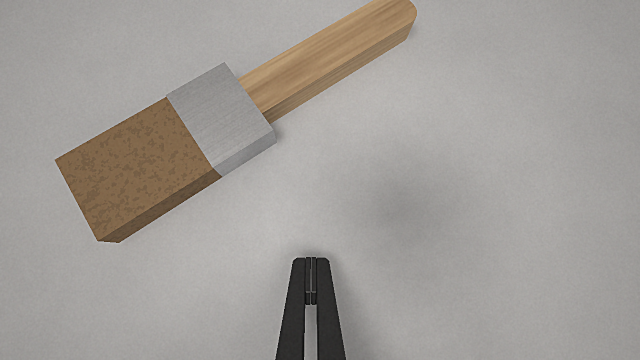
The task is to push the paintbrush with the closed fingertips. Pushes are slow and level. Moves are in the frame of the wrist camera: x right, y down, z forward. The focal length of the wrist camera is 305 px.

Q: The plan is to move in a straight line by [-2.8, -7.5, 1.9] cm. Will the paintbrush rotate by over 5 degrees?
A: Yes

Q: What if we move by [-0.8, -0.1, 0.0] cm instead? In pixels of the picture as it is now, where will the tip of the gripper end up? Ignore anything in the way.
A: [289, 260]
